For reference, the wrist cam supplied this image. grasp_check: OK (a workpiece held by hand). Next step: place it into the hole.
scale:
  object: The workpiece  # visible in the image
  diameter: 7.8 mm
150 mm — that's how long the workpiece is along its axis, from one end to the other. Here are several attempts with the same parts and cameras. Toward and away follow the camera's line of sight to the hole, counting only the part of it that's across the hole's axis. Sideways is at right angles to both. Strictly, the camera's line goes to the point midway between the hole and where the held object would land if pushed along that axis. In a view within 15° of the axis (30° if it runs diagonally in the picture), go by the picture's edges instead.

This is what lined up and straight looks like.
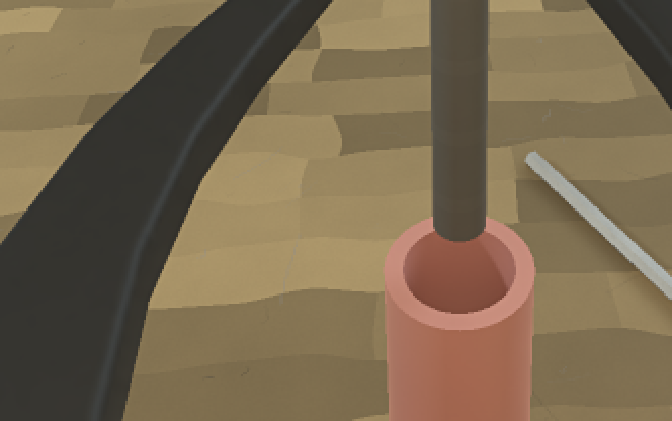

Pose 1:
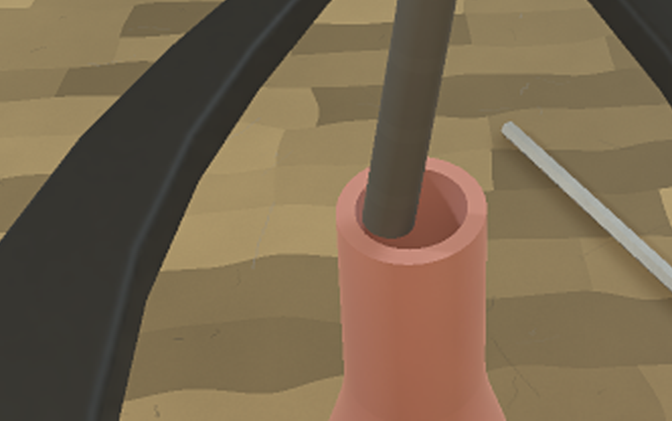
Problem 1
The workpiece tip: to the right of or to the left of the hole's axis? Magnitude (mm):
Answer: Left, 3.4 mm
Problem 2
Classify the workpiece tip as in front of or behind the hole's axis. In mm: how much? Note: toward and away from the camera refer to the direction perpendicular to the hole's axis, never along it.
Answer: In front, 3.4 mm
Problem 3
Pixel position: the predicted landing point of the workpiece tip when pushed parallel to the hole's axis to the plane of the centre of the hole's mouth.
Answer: (388,224)

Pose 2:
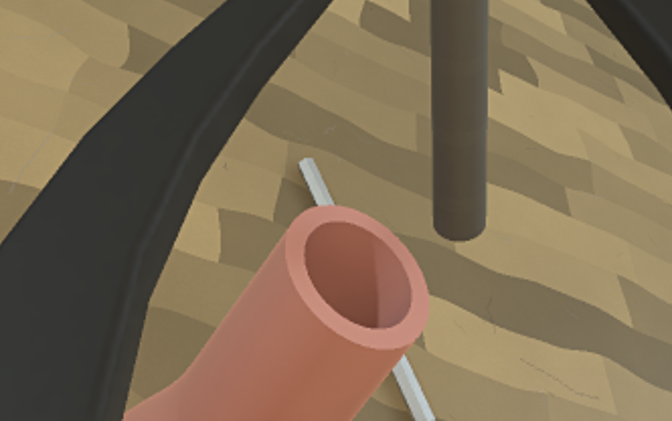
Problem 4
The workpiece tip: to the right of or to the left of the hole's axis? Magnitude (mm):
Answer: Right, 6.7 mm
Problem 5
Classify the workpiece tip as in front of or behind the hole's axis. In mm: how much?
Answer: Behind, 15.0 mm
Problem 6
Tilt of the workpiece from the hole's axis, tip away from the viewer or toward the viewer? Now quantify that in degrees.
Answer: Away, 16 degrees
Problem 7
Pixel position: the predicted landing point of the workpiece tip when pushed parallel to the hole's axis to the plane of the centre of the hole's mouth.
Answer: (436,251)
